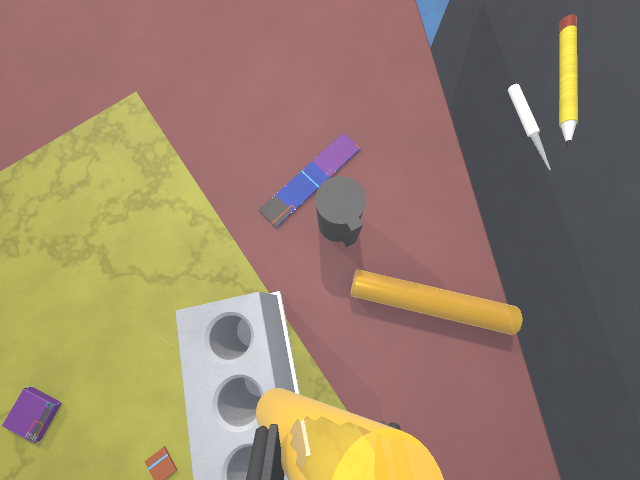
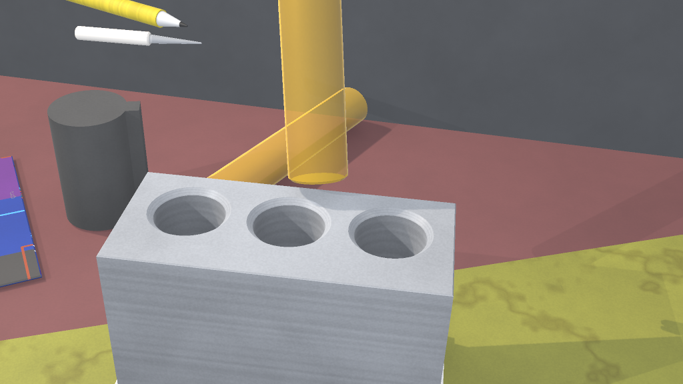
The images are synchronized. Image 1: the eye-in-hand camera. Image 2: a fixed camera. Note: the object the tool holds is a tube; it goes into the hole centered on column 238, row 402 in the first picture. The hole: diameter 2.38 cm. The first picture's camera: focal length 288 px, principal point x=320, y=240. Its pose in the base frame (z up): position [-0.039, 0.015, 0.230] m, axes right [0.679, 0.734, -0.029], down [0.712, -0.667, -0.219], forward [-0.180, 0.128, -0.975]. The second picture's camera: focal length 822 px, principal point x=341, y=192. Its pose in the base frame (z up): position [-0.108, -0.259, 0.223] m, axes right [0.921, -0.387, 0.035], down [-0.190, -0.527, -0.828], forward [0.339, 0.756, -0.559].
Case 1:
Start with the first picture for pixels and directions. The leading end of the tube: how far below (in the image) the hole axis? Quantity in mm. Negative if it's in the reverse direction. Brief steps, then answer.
Tip at x=276, y=410, hole at x=238, y=402
Gap along the axis ≈ 4.5 mm
Pushed straight in, it lands at x=277, y=407
Its miss has a component of 4.2 px down in the image
Scale that way ≈ 2.1 px/mm
Offset = 4.2 / 2.1 = 2.0 mm
Final answer: +2.0
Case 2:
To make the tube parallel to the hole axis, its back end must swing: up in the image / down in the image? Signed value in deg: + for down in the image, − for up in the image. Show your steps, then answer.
Tip at x=276, y=410
50 mm back along its center line: x=297, y=428
If it were straight, that would be at x=250, y=463
The difference has a component of 31.0 px up in the image
At about 3.26 px/mm, that's 31.0 / 3.26 = 9.5 mm
Its back end leans asin(9.5 / 50) = 11° that way, so its tip points down in the image
Final answer: +11
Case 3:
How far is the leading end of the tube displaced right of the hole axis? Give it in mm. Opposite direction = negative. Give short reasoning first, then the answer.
Tip at x=276, y=410, hole at x=238, y=402
Gap along the axis ≈ 4.5 mm
Pushed straight in, it lands at x=277, y=407
Its miss has a component of 39.6 px right
Scale that way ≈ 1.89 px/mm
Offset = 39.6 / 1.89 = 21.0 mm
Final answer: +21.0
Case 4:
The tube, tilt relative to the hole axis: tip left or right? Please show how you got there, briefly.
Tip at x=276, y=410
50 mm back along its center line: x=297, y=428
If it were straight, that would be at x=250, y=463
The difference has a component of 44.2 px right
At about 2.86 px/mm, that's 44.2 / 2.86 = 15.5 mm
Its back end leans asin(15.5 / 50) = 18° that way, so its tip points left
Final answer: Left
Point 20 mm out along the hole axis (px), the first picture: x=225, y=417
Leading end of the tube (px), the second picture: x=318, y=178
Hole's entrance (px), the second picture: x=289, y=220
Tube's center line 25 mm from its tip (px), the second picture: x=314, y=106
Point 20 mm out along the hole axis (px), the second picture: x=289, y=169
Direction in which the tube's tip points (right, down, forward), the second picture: [0.04, 0.97, 0.23]
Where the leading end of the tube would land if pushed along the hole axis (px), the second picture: x=318, y=189
